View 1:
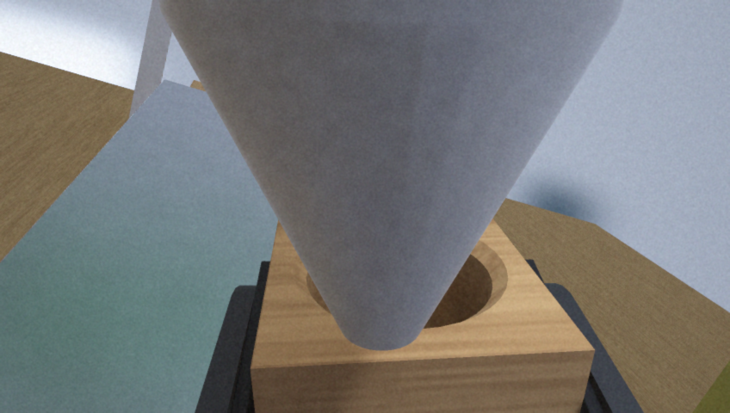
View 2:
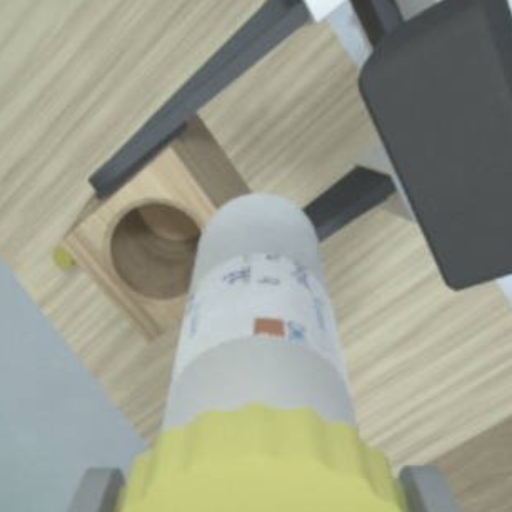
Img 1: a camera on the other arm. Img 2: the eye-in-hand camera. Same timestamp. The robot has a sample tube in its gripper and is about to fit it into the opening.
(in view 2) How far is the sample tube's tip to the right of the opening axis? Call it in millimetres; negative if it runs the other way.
+25.4
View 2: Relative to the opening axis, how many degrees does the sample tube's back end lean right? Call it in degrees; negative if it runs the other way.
0.0
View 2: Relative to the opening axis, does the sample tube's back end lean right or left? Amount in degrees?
0.0 degrees
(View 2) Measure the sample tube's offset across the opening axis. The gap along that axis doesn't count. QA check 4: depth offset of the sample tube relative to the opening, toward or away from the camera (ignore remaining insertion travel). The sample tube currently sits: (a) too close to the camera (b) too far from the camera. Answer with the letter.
a
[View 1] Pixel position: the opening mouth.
[398, 263]
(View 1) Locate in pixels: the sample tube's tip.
[380, 323]
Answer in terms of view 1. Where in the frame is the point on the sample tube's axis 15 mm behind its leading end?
[384, 157]
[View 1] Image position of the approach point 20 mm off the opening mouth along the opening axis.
[403, 137]
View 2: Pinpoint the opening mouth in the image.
[157, 256]
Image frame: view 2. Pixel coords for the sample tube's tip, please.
[257, 222]
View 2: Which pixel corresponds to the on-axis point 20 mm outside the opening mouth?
[149, 282]
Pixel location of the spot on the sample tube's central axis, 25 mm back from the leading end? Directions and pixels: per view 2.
[257, 256]
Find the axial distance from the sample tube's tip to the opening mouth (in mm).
12.0 mm
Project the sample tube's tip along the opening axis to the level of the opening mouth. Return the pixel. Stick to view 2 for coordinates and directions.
[257, 208]
